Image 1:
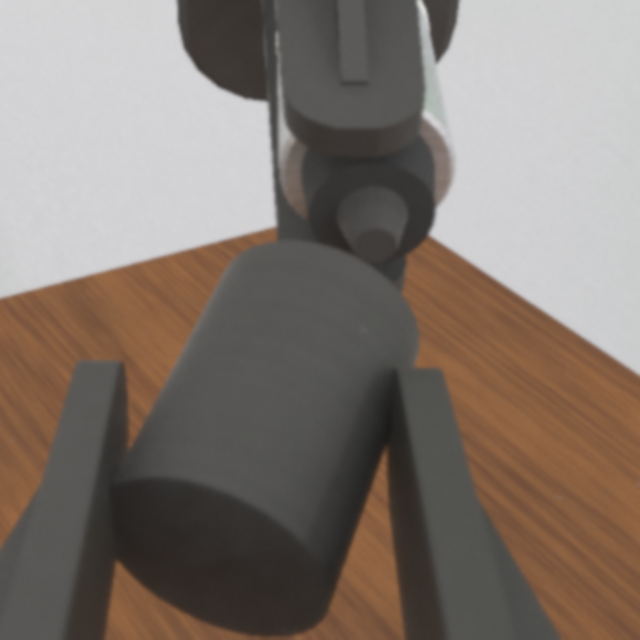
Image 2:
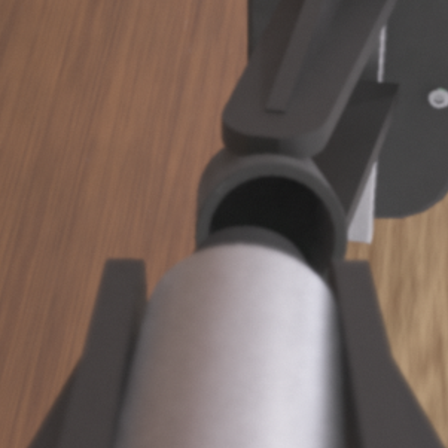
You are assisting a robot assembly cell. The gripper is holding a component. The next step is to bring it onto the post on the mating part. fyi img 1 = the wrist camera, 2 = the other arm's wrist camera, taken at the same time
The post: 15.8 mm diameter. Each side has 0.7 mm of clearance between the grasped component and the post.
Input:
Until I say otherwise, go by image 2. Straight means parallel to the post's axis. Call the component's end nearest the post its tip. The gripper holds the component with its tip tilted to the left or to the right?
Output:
The tip is tilted to the right.
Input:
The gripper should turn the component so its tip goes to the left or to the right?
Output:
So the tip goes to the left.
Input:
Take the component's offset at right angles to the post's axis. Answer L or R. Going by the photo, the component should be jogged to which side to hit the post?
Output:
L
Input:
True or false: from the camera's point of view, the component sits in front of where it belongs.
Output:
False
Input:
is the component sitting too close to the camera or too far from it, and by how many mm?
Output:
too far from the camera, 6.6 mm
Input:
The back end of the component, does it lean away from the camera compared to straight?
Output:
Yes
